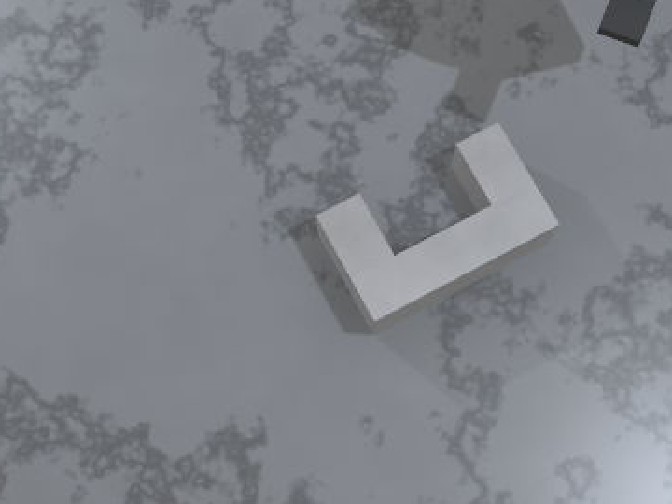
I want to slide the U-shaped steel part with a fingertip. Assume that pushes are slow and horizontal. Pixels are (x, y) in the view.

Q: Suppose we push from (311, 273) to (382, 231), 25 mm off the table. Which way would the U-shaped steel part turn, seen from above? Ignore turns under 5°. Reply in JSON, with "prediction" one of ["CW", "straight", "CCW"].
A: {"prediction": "CW"}
